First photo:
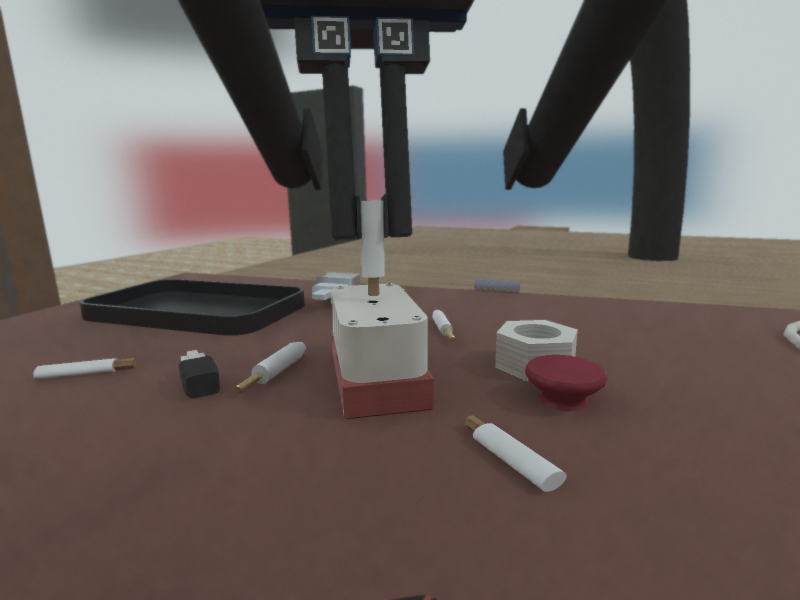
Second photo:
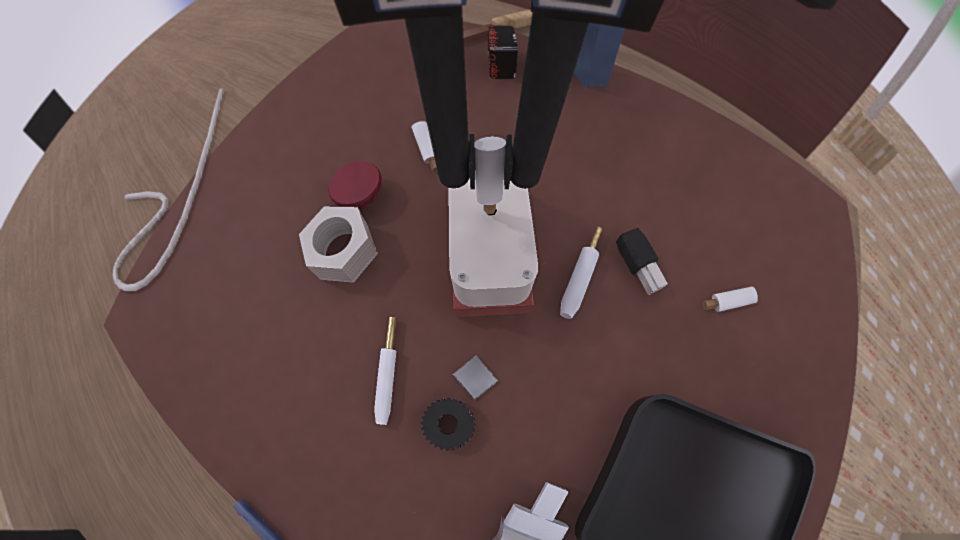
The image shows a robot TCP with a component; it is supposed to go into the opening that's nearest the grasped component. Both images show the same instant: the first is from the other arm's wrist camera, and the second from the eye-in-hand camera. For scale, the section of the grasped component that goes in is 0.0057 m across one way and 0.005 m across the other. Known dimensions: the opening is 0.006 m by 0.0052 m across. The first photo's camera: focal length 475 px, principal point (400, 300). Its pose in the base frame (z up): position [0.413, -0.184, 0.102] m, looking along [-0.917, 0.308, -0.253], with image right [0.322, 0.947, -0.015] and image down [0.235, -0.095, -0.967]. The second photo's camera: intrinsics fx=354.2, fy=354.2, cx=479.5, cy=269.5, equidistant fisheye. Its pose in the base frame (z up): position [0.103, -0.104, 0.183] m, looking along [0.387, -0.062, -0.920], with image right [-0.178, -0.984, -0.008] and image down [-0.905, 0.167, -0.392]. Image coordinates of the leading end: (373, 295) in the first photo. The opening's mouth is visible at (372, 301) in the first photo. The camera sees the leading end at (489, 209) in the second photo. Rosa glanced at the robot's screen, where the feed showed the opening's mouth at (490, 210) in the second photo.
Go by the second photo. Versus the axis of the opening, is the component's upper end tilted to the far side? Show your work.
If it were straight, the component would be seen about 33° from end-on
It's seen about 31° from end-on
Its upper end leans 33 - 31 = 2° to the near side, so its leading end points to the far side
Answer: no
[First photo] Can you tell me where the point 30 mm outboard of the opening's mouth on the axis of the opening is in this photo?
(371, 241)
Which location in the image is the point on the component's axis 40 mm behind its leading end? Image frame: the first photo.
(372, 213)
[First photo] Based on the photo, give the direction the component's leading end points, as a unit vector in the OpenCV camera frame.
[0.01, 0.98, 0.22]
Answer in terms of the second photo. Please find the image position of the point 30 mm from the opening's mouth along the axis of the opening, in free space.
(492, 170)
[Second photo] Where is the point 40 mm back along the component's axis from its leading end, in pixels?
(489, 154)
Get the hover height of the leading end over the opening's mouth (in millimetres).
3.0 mm
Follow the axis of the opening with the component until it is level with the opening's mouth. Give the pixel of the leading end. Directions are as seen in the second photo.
(489, 213)
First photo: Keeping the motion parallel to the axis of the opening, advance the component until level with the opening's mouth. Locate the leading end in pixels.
(373, 300)
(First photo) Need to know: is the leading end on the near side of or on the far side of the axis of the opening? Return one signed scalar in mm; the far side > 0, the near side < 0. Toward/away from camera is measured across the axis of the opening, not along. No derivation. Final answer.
+1.5
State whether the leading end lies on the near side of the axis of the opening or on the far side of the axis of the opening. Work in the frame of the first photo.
far side
